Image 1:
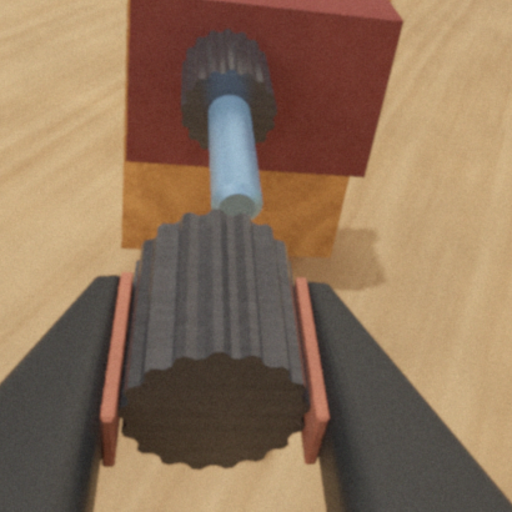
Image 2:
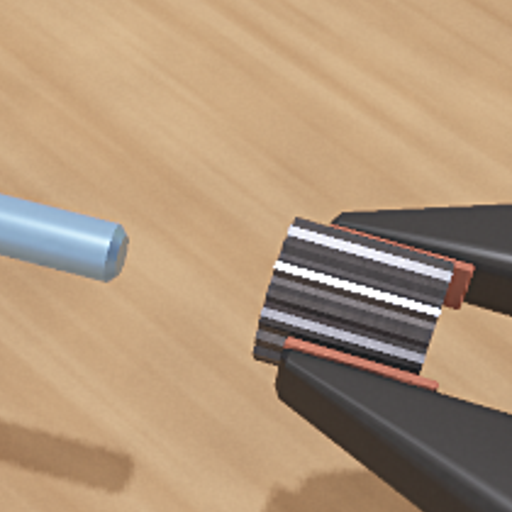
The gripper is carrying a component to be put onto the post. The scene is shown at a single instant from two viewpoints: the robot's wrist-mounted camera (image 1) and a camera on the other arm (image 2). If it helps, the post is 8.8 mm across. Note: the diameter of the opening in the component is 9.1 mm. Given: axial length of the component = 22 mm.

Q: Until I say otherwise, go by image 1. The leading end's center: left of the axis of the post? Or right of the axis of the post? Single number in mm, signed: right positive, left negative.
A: -4.0

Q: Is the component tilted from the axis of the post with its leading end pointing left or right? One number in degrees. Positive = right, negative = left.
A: +1

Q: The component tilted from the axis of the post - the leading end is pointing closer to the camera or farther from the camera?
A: Closer

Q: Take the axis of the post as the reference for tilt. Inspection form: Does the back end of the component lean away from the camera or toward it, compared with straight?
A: The back end leans 2° away from the camera.

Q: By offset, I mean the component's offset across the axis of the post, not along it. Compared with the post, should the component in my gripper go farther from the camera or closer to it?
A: It should go farther from the camera.

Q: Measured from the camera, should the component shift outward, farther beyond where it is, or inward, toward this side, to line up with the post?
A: Outward

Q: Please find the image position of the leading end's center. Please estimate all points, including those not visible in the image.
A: [214, 269]

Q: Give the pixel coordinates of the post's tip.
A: [237, 208]

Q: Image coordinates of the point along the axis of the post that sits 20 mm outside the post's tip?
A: [244, 289]

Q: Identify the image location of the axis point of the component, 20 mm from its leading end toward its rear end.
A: [215, 396]

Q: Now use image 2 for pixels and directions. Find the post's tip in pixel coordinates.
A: [122, 255]

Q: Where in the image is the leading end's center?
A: [275, 288]

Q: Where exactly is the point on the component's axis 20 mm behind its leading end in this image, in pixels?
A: [414, 329]

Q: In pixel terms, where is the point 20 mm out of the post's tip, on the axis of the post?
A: [253, 289]

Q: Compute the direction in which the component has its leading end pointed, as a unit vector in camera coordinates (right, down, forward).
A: [-0.94, -0.30, 0.13]

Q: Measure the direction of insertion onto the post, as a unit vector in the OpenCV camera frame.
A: [-0.95, -0.27, 0.16]

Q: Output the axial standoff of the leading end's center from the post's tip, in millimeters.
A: 24.0 mm

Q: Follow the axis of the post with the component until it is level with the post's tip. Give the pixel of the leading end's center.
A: [111, 246]

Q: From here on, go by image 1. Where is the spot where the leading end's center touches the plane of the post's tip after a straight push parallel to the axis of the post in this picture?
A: [210, 171]
